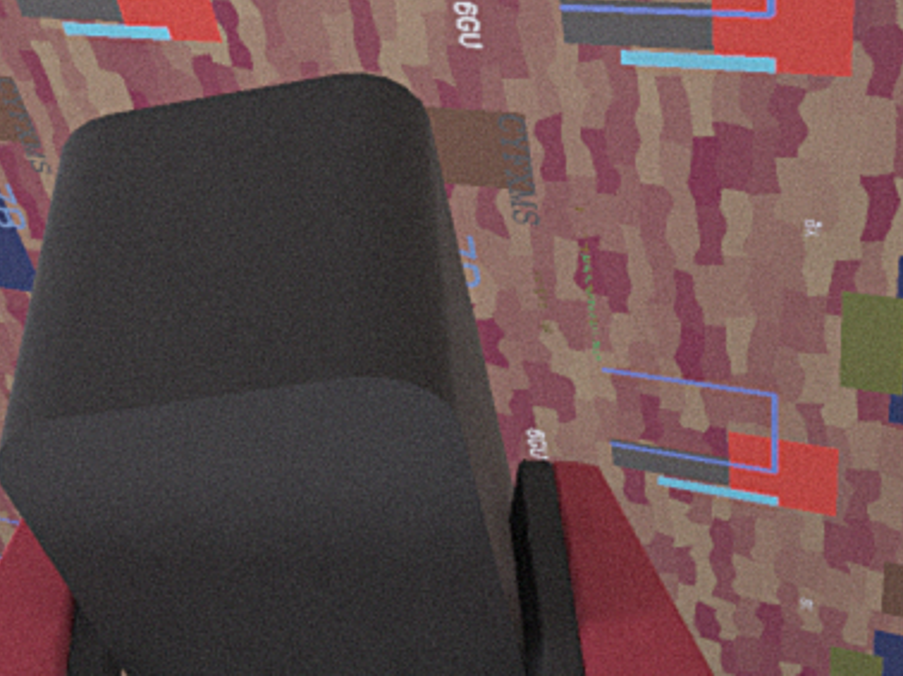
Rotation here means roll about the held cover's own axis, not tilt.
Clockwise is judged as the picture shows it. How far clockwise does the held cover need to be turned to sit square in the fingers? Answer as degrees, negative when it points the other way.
13
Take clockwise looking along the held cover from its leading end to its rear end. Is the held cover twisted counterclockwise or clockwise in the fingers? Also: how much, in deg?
Clockwise, 13°
